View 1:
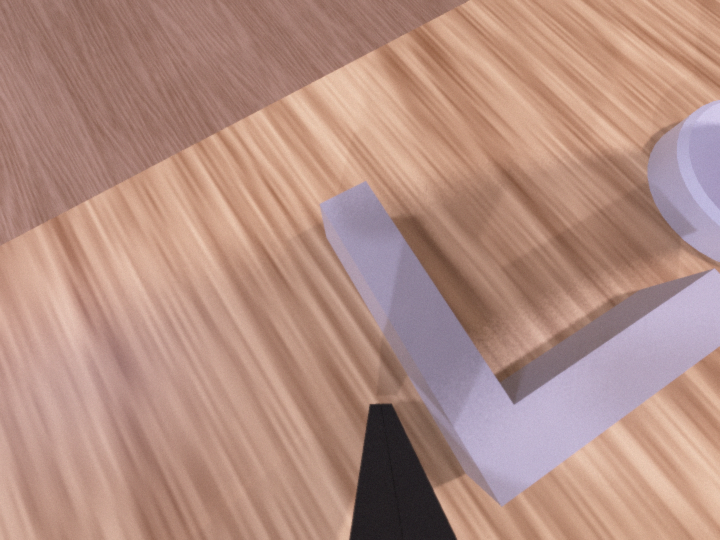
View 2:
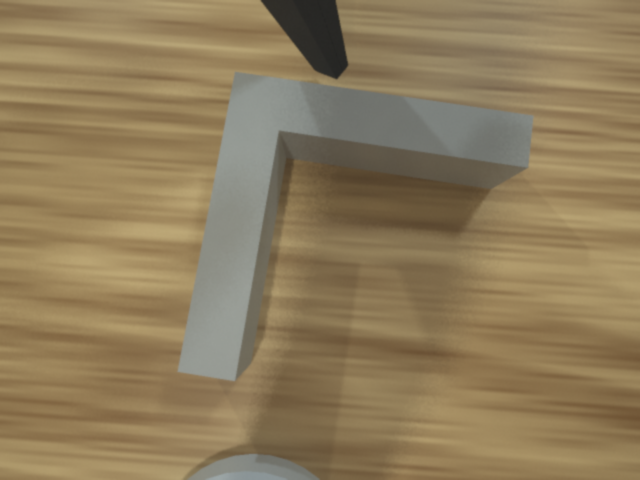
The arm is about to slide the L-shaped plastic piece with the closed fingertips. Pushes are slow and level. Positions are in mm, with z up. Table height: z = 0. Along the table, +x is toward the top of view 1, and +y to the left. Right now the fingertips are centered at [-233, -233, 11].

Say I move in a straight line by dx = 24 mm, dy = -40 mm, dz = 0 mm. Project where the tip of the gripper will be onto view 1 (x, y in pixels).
[473, 355]

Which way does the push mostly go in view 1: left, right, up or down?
right

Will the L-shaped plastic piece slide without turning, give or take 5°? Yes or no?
Yes

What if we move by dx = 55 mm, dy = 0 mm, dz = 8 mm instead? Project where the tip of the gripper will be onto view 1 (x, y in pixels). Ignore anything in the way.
[379, 277]
